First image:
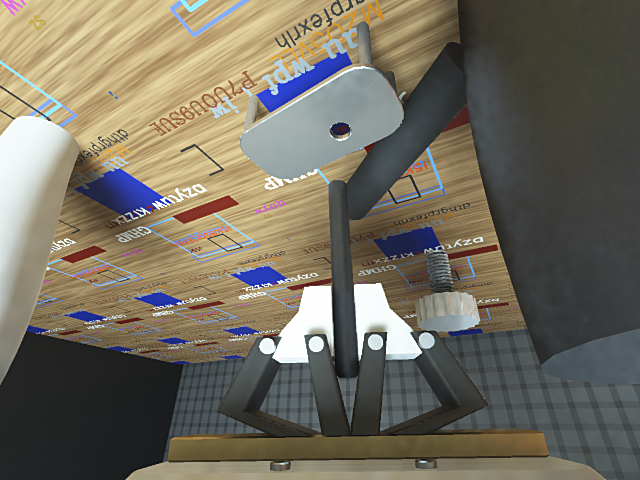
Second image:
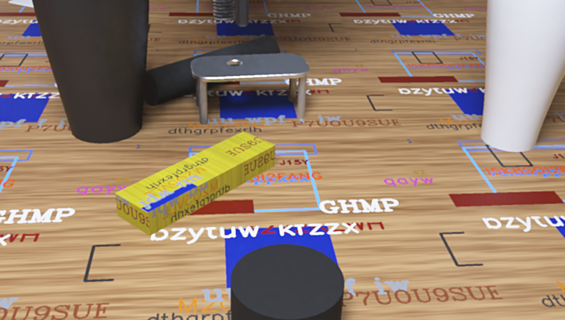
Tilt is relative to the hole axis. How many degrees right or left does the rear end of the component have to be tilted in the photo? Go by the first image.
2° left.
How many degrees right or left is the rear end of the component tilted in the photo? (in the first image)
2° right.
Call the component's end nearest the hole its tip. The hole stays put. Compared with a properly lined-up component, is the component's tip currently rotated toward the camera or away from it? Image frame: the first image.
The tip is rotated 4° toward the camera.
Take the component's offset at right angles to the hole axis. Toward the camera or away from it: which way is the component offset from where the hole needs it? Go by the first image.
Away
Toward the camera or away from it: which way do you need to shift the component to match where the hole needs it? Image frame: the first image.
Toward
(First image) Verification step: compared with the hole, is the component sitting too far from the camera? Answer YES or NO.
YES
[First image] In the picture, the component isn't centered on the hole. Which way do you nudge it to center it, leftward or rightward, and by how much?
Rightward, 2 mm
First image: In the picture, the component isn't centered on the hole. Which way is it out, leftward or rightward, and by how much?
Leftward, 2 mm
